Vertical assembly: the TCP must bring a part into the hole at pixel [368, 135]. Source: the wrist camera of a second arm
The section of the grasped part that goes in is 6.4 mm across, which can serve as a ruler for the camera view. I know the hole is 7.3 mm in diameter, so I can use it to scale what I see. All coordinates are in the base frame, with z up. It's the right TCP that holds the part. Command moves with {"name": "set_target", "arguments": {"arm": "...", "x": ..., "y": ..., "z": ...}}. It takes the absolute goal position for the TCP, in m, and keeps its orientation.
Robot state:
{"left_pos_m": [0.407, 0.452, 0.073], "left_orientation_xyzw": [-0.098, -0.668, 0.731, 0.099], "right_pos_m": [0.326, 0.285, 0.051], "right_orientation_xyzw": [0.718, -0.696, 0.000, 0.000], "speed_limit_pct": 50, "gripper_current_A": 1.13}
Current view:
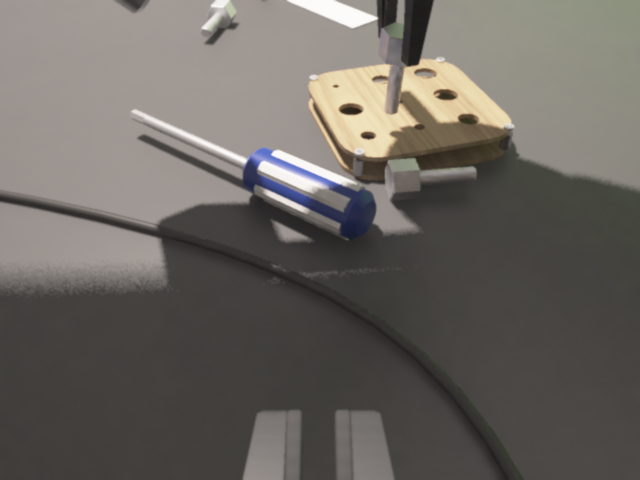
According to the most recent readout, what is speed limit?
50%
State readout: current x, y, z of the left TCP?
[0.407, 0.452, 0.073]
